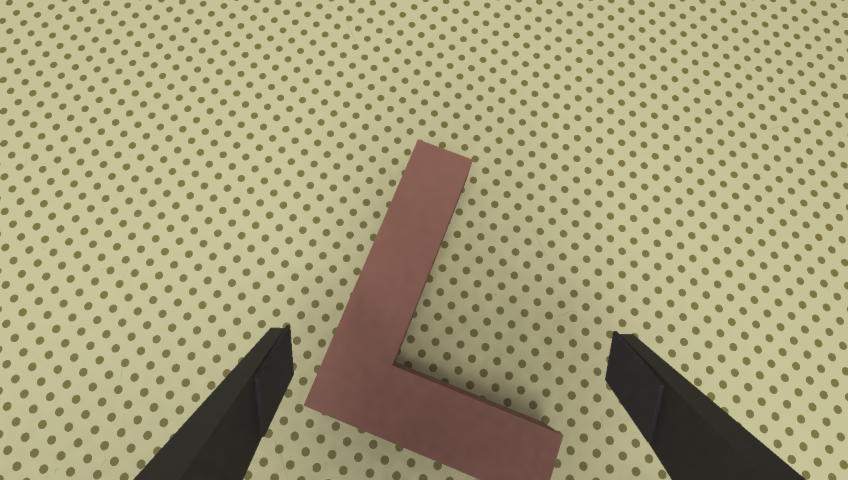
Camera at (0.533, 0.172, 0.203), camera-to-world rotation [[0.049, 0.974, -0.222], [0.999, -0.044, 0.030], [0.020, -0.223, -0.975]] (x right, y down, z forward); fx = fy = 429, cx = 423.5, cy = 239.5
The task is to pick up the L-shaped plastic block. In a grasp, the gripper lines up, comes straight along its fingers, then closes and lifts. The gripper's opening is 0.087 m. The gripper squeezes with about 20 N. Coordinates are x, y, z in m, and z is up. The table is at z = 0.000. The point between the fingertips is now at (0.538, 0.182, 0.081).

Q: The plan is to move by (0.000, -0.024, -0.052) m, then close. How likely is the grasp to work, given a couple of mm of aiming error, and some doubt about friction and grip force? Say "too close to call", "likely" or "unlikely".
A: too close to call
